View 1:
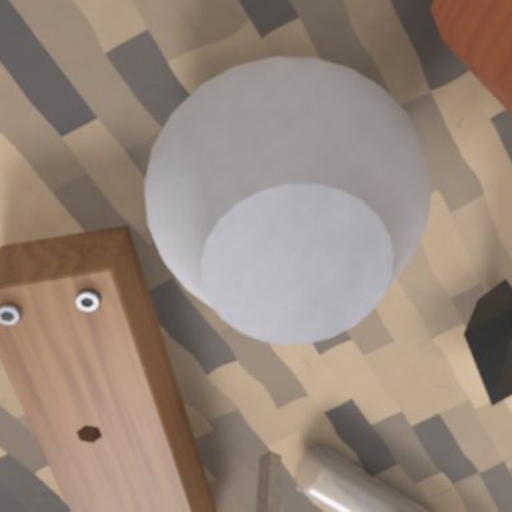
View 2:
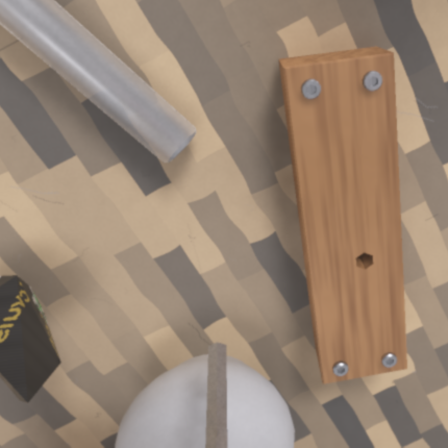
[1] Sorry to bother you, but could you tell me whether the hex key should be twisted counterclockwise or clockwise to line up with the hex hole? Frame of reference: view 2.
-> Counterclockwise

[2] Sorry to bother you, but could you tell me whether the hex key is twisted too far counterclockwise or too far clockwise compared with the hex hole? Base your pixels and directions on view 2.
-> Clockwise

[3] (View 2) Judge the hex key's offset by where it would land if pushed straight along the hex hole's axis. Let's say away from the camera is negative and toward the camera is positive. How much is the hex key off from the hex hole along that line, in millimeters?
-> -3 mm

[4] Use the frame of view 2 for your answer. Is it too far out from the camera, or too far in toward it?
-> Too far out from the camera, 3 mm.

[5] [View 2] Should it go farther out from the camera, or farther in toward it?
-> Farther in toward the camera, 3 mm.

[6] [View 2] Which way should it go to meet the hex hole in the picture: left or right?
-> Right

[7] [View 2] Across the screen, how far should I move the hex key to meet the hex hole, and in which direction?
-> 38 mm to the right

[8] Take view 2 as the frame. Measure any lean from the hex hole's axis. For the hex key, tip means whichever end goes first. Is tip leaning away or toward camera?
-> toward

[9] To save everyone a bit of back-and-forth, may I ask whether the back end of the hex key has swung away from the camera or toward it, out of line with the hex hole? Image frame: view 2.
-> Away
